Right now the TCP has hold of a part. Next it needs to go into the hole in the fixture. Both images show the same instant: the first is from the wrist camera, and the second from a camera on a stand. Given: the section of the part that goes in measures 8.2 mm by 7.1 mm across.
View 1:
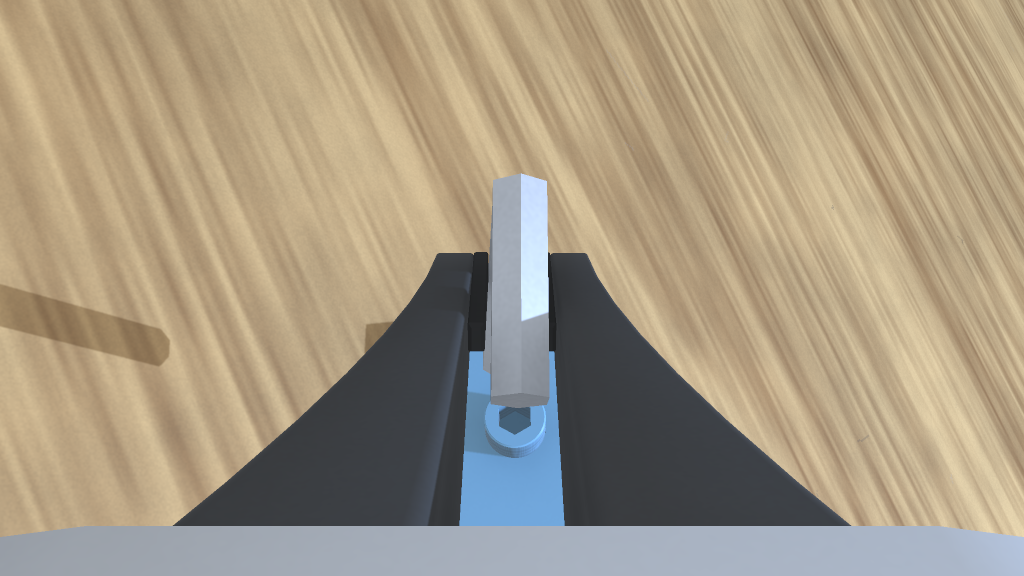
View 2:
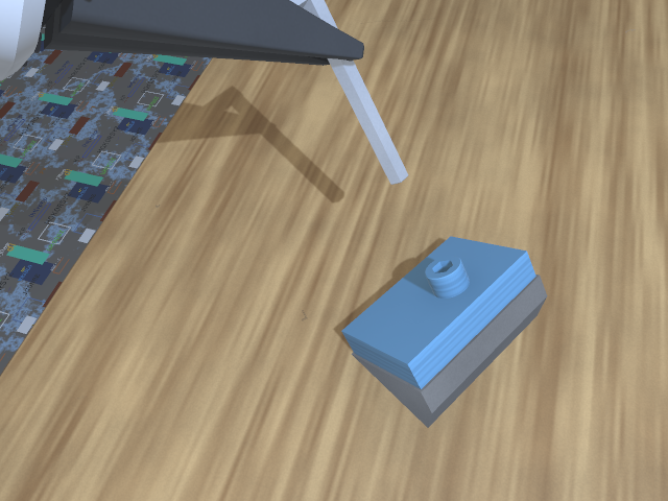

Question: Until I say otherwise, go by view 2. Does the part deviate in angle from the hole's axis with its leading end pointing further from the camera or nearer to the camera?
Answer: Further
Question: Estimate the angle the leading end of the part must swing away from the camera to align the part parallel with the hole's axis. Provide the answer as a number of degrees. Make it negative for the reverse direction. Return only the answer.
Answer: -5
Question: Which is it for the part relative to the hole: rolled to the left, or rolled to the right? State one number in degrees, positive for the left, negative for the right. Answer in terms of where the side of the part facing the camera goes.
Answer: 1
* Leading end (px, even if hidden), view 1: (500, 360)
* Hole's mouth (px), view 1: (514, 416)
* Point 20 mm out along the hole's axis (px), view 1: (513, 391)
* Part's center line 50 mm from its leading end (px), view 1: (511, 273)
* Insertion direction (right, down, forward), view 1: [0.02, 0.41, 0.91]
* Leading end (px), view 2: (399, 178)
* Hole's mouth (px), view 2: (442, 266)
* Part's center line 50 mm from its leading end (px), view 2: (337, 54)
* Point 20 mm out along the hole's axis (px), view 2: (423, 224)
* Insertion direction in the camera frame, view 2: [0.43, 0.80, 0.41]
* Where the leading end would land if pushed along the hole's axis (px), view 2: (438, 265)
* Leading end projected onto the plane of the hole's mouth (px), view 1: (505, 417)
